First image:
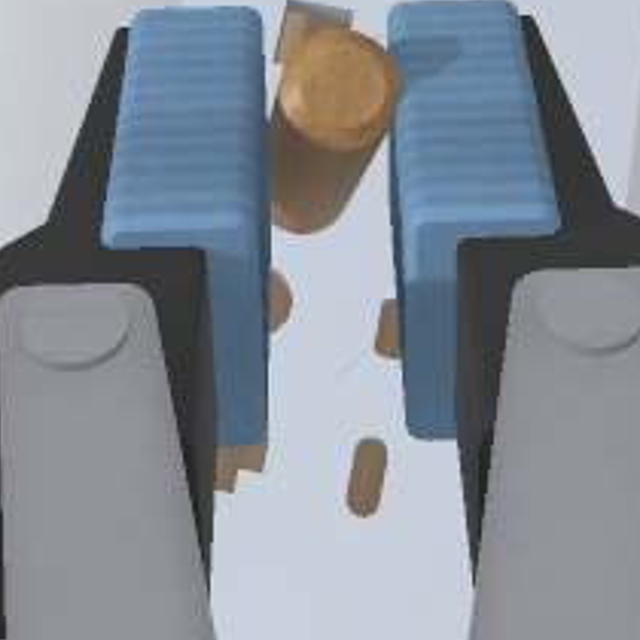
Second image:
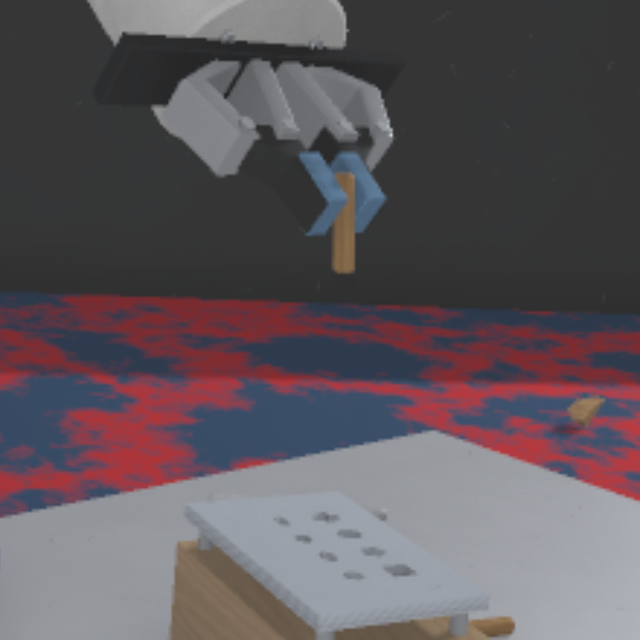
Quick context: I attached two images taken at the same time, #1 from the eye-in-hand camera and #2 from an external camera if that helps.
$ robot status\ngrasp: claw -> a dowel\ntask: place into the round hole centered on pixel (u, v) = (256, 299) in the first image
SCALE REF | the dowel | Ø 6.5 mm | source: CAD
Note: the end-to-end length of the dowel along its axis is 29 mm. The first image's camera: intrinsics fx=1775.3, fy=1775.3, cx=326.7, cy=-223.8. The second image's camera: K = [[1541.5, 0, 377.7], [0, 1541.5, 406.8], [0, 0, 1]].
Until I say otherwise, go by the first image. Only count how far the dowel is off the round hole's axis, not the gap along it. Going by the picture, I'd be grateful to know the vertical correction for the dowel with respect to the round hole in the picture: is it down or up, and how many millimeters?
Up, 6.6 mm
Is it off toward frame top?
No
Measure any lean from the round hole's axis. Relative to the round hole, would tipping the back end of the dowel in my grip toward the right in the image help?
No
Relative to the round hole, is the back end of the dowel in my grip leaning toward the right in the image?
Yes
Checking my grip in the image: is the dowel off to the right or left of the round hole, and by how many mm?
Right, 6.6 mm
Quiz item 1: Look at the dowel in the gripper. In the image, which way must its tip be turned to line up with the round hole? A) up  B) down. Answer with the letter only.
B
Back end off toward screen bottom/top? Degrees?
Toward screen bottom, 3°
